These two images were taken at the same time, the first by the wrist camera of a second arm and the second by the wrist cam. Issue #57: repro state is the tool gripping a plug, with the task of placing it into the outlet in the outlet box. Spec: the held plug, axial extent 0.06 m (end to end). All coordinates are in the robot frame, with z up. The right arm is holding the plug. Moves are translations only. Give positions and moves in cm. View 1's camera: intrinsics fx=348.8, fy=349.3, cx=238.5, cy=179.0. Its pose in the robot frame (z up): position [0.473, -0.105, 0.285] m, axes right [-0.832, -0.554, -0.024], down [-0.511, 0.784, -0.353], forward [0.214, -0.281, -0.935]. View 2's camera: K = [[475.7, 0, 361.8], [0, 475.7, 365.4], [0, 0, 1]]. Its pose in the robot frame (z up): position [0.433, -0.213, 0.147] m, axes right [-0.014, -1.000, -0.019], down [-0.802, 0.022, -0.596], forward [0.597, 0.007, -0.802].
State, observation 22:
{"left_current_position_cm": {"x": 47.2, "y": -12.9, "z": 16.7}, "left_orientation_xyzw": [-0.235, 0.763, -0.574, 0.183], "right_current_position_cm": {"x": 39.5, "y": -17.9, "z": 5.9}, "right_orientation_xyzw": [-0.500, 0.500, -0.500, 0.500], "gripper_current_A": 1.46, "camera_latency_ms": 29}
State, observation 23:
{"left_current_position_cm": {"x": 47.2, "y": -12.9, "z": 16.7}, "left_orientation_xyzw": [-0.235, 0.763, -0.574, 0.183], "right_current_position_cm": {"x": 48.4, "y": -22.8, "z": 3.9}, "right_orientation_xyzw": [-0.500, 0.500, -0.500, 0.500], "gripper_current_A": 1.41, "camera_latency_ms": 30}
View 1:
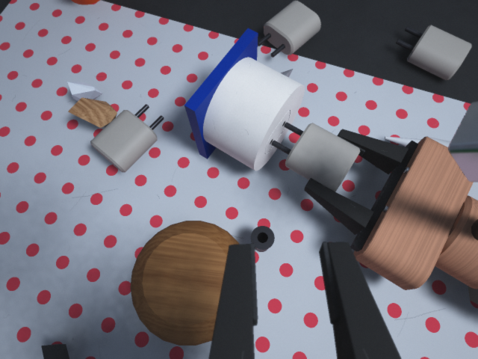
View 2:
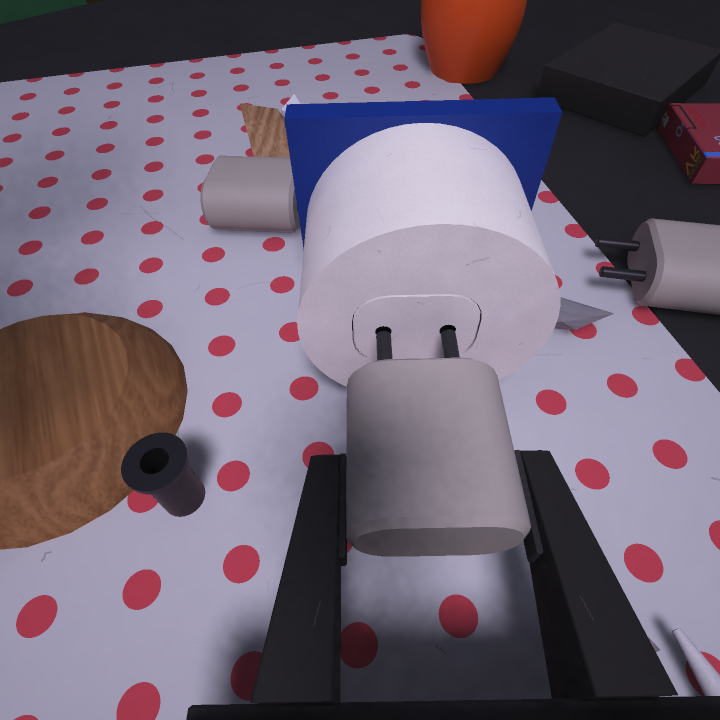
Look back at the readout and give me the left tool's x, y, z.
{"x": 47.2, "y": -12.9, "z": 16.7}

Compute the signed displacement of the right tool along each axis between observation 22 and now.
{"x": 8.9, "y": -4.9, "z": -2.0}

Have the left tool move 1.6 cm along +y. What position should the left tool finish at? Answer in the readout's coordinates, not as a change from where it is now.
{"x": 47.2, "y": -11.3, "z": 16.7}
